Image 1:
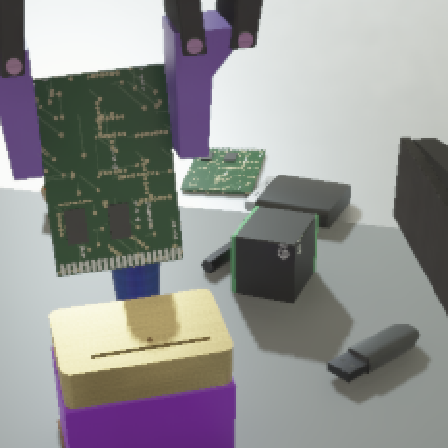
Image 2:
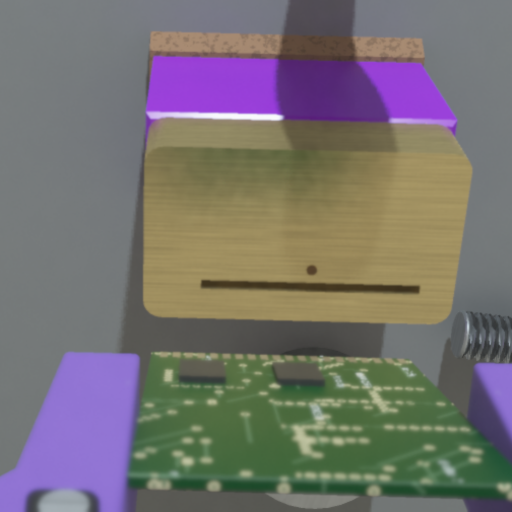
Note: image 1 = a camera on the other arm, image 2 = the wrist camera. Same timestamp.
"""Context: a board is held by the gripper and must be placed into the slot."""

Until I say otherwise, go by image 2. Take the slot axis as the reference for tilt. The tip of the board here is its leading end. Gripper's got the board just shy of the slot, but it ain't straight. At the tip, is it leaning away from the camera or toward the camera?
Away
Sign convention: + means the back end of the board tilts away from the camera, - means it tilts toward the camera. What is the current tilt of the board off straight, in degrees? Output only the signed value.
-21
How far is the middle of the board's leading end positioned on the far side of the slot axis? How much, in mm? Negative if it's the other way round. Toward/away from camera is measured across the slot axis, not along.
-5.8
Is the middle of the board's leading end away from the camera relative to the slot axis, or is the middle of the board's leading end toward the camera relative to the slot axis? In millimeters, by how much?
toward, 5.8 mm
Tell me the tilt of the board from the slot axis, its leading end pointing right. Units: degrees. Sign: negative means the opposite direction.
-4
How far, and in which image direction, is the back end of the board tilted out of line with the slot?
4° to the right
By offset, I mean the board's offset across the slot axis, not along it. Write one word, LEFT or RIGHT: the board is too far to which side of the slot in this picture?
LEFT
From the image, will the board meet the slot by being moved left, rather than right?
No
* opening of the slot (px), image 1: [151, 347]
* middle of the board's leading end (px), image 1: [120, 267]
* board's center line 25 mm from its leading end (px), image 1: [111, 191]
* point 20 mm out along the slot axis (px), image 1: [149, 300]
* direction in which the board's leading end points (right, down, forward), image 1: [0.10, 0.94, 0.32]
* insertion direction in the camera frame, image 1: [0.02, 0.77, 0.64]
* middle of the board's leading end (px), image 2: [279, 359]
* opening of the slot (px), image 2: [310, 287]
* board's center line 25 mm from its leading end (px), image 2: [294, 398]
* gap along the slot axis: 31.8 mm
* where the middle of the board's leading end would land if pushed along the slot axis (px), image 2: [268, 266]
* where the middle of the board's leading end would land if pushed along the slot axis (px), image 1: [125, 343]
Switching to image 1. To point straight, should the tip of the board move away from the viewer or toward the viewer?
away
